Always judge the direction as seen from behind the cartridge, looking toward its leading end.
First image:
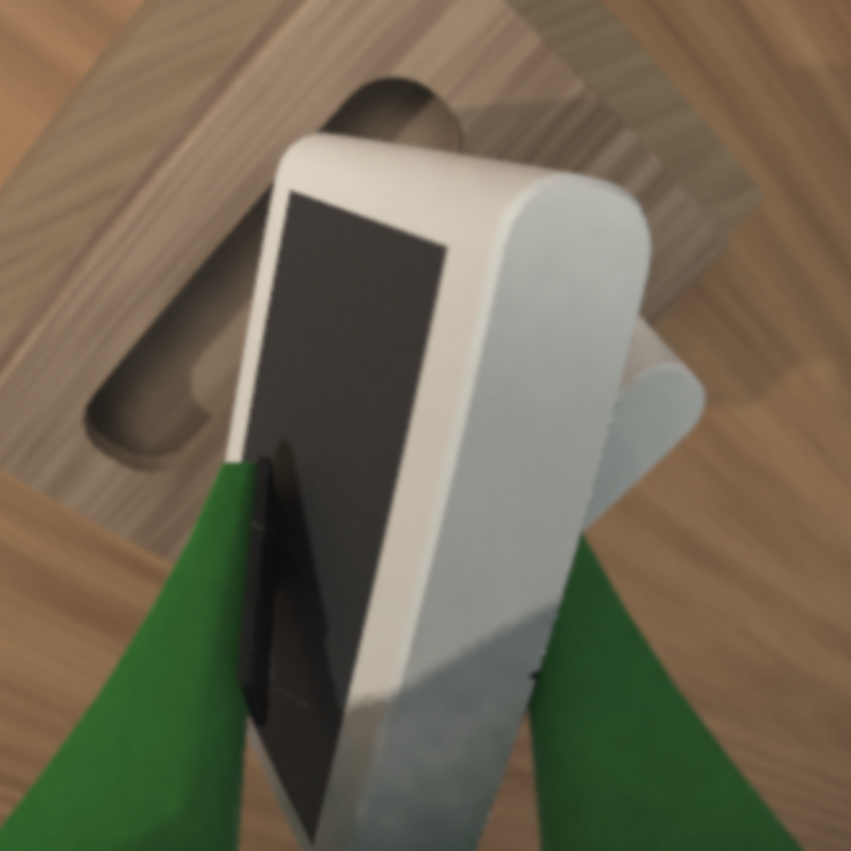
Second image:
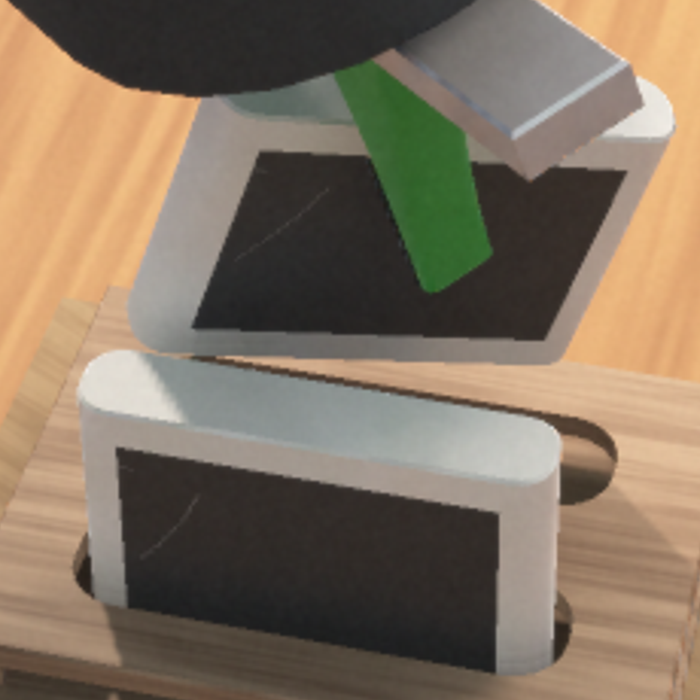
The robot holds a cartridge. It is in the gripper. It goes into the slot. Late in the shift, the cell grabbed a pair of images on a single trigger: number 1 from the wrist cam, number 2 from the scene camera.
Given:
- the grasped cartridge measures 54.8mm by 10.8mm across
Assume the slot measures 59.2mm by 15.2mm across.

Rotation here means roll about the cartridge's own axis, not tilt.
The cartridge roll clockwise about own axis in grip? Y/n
Yes
